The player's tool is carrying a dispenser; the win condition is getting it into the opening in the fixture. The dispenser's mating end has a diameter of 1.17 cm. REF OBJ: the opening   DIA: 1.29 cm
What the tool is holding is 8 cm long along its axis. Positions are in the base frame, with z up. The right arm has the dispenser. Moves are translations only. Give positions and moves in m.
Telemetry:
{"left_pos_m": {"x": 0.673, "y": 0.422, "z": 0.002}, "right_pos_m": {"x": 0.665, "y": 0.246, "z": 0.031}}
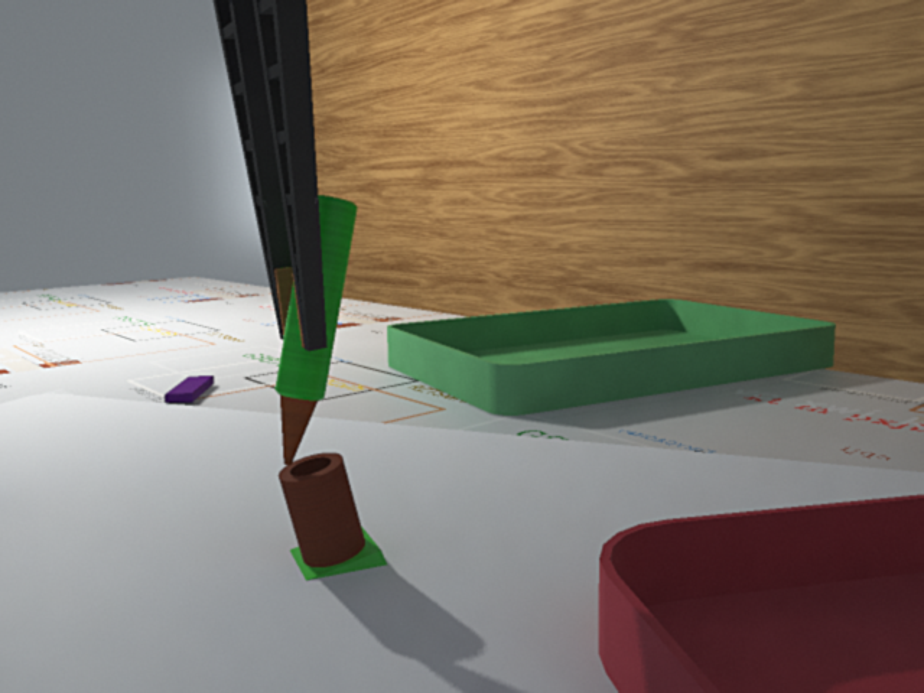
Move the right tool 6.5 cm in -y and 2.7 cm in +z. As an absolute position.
{"x": 0.665, "y": 0.181, "z": 0.058}
